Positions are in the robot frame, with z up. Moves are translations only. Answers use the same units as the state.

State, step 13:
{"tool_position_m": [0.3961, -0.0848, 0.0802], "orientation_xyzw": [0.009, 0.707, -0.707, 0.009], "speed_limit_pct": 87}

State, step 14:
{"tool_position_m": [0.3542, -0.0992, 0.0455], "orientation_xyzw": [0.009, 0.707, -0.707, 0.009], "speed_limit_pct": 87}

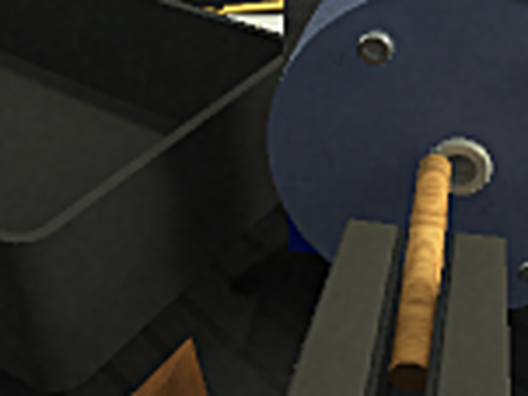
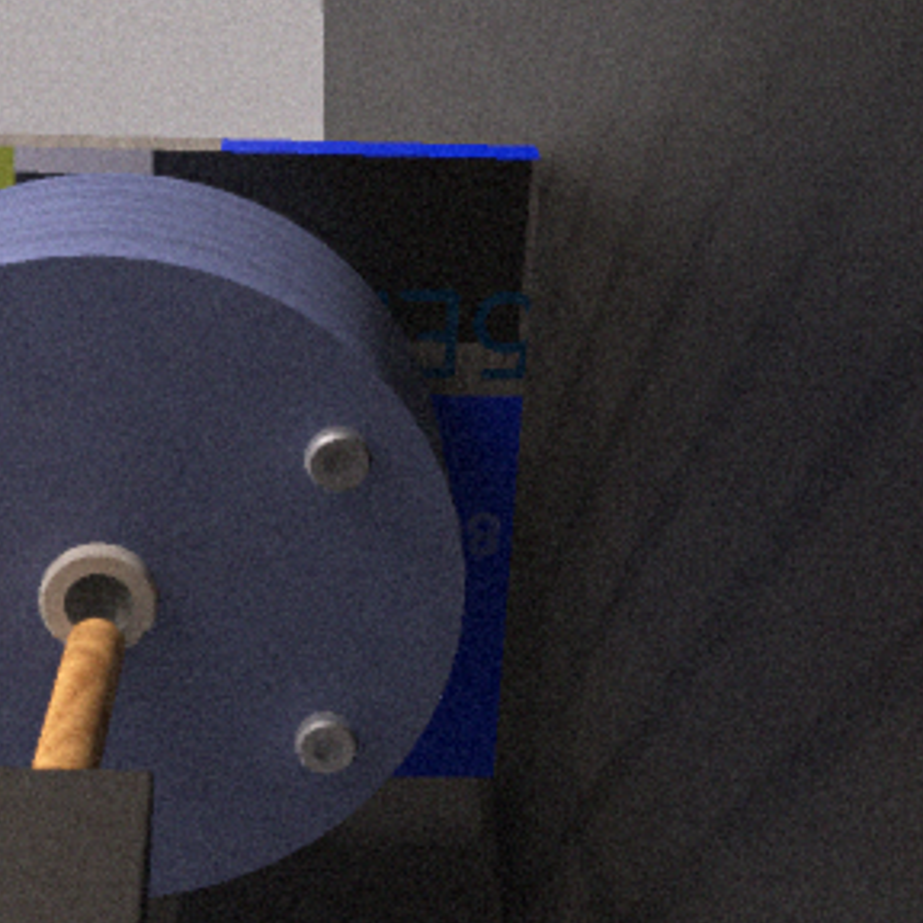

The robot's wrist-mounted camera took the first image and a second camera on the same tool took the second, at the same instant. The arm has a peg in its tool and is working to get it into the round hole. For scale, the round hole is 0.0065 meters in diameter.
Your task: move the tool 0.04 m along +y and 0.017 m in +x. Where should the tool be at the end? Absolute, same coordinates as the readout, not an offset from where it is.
[0.3712, -0.0592, 0.0455]
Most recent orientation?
[0.009, 0.707, -0.707, 0.009]
